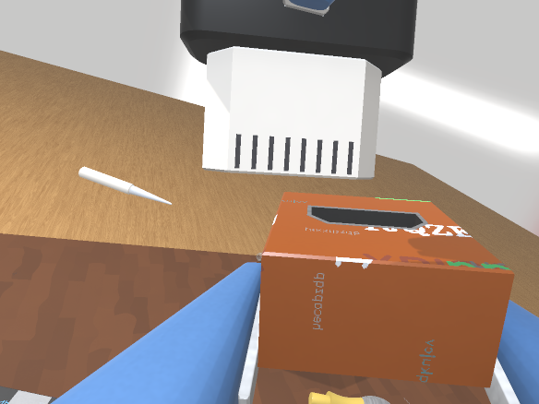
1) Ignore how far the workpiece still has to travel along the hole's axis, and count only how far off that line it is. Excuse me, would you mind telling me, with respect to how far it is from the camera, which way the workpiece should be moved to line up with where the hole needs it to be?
Farther from the camera

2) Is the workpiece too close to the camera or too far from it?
Too close

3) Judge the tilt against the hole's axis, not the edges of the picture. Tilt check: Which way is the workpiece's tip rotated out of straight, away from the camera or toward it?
The tip is rotated 9.4° toward the camera.

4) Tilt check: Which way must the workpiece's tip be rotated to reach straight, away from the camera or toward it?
The tip must be rotated 9.4° away from the camera.

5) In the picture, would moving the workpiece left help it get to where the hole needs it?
No
